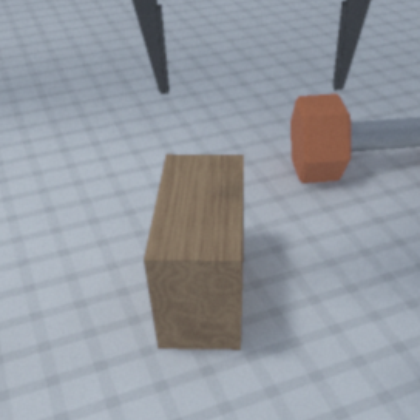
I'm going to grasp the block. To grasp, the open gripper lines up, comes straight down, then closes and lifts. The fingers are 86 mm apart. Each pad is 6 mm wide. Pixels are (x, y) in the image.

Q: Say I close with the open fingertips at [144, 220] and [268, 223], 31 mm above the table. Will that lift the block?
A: Yes
